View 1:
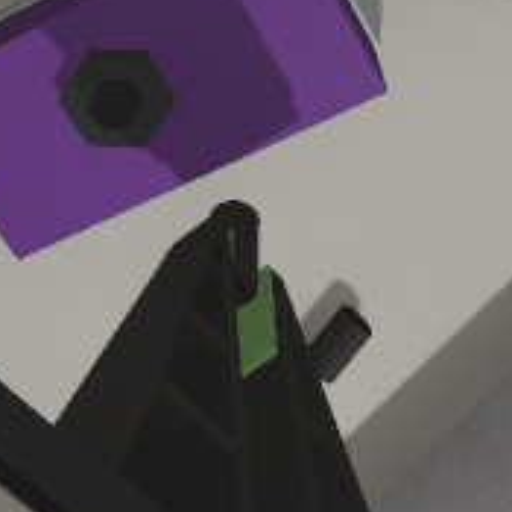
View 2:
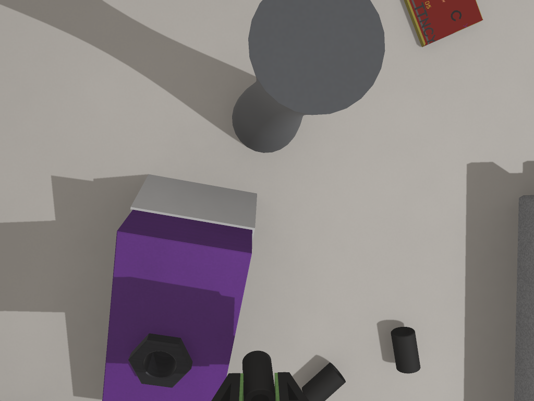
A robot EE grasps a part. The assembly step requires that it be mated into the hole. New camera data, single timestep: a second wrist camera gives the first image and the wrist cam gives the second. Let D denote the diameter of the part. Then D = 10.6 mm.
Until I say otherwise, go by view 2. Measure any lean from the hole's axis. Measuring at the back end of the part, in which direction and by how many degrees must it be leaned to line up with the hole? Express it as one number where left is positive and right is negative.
+4°
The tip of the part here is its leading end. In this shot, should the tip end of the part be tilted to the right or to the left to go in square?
It should be tilted to the right.
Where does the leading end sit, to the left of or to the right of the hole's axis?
right
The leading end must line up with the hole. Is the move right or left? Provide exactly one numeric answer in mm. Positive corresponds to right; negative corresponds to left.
-35
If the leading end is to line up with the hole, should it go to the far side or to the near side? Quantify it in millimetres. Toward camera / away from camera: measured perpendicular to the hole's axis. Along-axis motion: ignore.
7 mm to the far side
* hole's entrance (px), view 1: (114, 104)
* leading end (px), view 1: (234, 220)
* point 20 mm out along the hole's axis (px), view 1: (92, 166)
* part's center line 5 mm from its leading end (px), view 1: (233, 238)
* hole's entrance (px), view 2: (159, 365)
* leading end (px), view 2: (256, 361)
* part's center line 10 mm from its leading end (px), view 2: (258, 383)
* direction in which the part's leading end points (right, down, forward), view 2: [-0.08, -0.40, 0.91]
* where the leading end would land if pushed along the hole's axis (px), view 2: (256, 360)
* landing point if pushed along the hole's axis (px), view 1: (234, 218)
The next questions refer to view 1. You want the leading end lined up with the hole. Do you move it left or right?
left
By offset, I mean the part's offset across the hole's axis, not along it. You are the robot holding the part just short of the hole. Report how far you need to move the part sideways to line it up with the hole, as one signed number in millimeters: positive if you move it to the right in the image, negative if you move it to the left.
-28 mm
